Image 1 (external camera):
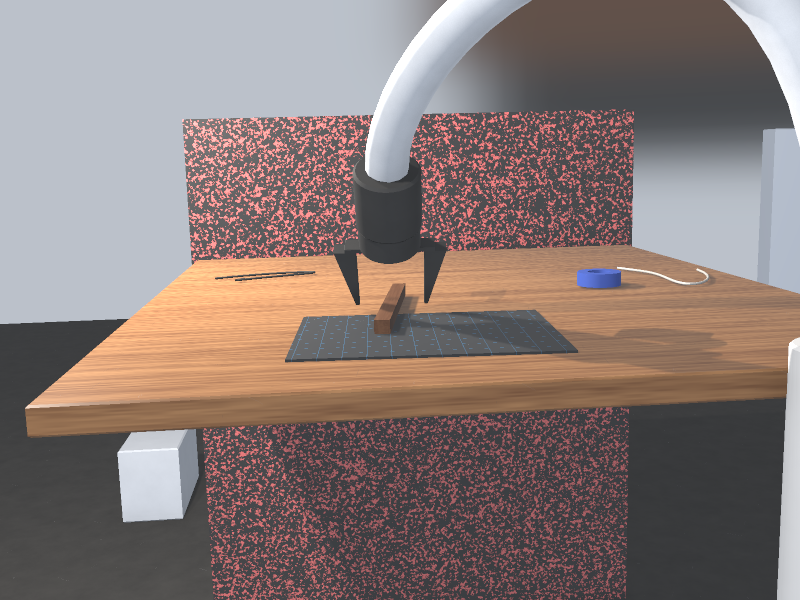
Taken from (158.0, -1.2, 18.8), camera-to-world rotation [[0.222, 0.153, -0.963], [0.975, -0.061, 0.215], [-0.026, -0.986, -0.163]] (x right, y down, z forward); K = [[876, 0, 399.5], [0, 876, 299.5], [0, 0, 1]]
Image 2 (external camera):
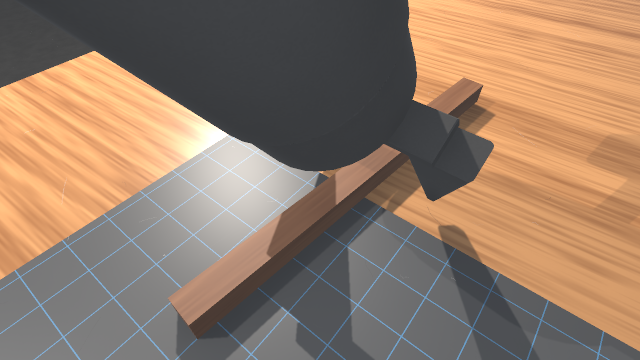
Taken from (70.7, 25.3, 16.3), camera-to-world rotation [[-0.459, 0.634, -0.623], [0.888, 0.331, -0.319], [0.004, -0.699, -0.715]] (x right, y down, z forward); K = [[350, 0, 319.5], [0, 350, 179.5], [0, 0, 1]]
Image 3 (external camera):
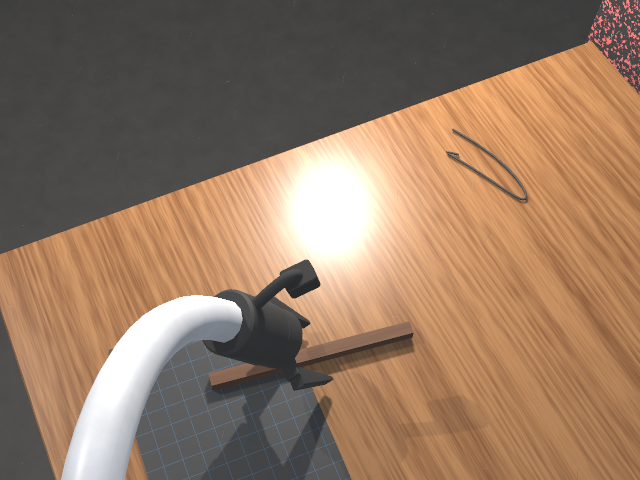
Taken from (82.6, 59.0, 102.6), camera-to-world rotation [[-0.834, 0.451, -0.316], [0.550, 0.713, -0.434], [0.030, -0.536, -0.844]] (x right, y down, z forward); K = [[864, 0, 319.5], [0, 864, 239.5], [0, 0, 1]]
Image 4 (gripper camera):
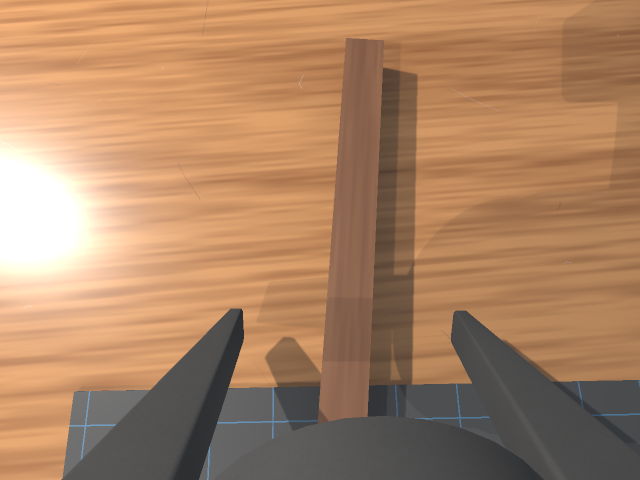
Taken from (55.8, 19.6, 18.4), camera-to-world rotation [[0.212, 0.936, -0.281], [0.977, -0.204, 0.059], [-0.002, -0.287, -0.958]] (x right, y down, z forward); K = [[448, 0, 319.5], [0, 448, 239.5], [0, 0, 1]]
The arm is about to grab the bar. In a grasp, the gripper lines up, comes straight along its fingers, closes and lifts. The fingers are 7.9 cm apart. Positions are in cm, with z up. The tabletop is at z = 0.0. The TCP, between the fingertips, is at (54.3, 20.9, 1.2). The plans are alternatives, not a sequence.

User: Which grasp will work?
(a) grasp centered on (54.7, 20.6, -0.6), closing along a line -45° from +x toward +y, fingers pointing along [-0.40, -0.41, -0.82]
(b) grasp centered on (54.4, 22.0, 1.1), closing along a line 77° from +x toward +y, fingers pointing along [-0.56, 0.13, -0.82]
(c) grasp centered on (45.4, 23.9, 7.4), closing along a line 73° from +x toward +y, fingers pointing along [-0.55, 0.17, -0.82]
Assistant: (b)

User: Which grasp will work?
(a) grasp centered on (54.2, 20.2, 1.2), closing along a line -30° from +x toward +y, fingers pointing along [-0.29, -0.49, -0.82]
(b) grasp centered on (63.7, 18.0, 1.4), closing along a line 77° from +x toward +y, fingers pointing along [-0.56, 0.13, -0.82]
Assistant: (b)

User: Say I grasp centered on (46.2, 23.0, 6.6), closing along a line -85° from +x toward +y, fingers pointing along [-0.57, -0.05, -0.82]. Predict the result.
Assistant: The fingers miss it, and close on air.

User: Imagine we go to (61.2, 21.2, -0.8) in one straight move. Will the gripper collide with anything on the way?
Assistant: Yes

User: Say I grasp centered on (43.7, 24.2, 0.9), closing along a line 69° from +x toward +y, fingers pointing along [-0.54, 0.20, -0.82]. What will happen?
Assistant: It's held firmly, and lifts cleanly.

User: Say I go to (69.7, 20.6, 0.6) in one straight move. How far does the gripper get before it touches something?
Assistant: About 11.2 cm

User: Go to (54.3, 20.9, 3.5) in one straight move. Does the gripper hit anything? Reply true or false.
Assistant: false

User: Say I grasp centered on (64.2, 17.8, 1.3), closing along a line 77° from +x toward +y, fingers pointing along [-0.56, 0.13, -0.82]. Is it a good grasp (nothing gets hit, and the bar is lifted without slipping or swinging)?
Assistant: Yes

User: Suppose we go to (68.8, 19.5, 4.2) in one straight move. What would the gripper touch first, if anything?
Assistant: Nothing

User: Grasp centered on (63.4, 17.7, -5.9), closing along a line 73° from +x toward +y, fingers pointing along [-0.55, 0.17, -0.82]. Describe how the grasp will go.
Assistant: A finger hits the table on the way in.

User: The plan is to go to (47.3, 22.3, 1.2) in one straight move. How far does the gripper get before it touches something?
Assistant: All the way
